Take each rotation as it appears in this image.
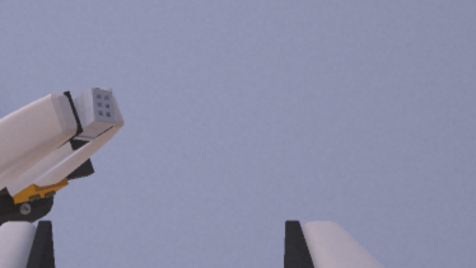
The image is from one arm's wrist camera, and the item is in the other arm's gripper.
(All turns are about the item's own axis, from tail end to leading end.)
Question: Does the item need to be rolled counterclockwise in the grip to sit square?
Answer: Yes
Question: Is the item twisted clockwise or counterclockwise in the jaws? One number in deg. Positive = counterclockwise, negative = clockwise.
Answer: -16
